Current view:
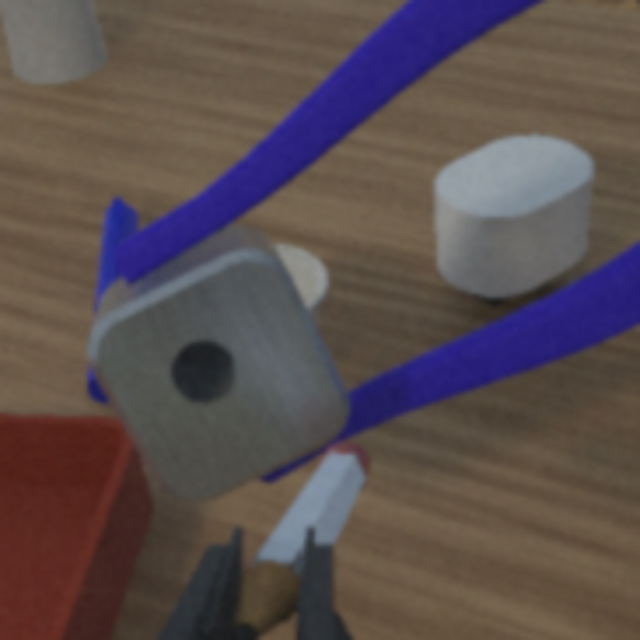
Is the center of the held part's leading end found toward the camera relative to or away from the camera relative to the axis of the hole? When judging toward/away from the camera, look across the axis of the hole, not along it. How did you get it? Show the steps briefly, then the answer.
Leading end at [347, 464], hole at [204, 371]
Gap along the axis ≈ 7.4 mm
Pushed straight in, it lands at [341, 450]
Its miss has a component of 114.1 px away from the camera
Scale that way ≈ 5.75 px/mm
Offset = 114.1 / 5.75 = 19.8 mm
Answer: Away
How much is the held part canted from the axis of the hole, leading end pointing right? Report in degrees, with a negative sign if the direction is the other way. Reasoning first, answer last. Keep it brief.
Leading end at [347, 464]
50 mm back along its center line: [296, 549]
If it were straight, that would be at [403, 593]
The difference has a component of 89.8 px left
At about 8.03 px/mm, that's 89.8 / 8.03 = 11.2 mm
Its rear end leans asin(11.2 / 50) = 13° that way, so its leading end points right
Answer: 13
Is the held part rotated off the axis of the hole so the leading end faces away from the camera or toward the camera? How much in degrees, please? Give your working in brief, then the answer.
Leading end at [347, 464]
50 mm back along its center line: [296, 549]
If it were straight, that would be at [403, 593]
The difference has a component of 65.9 px toward the camera
At about 7.27 px/mm, that's 65.9 / 7.27 = 9.1 mm
Its rear end leans asin(9.1 / 50) = 10° that way, so its leading end points away from the camera
Answer: 10 deg away
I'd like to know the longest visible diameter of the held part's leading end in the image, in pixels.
37
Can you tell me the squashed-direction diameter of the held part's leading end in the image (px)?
36
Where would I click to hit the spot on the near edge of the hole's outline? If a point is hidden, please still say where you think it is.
[194, 341]
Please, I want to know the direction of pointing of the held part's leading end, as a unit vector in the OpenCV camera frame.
[0.13, -0.23, 0.97]
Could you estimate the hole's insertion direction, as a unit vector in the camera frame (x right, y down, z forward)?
[-0.14, -0.34, 0.93]
